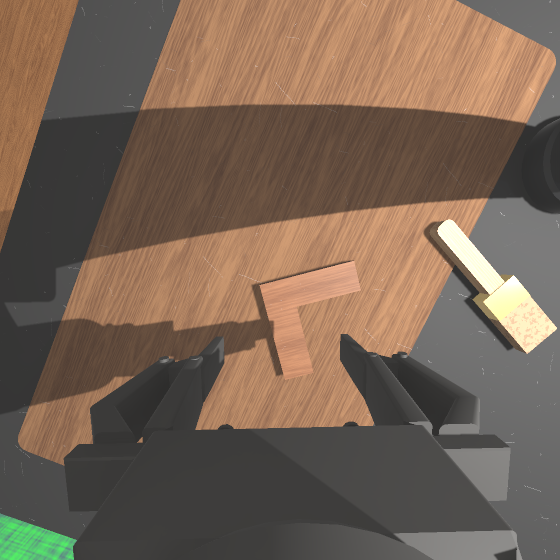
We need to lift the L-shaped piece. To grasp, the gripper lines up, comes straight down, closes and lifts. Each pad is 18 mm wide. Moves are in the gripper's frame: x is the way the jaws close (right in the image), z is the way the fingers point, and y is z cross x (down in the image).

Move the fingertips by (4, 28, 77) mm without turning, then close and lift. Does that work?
Yes

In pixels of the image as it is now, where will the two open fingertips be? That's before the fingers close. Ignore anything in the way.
(246, 347) and (324, 346)

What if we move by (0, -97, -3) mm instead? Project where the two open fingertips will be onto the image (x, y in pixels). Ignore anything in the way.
(216, 197) and (342, 195)

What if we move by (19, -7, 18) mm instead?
(255, 331) and (359, 329)
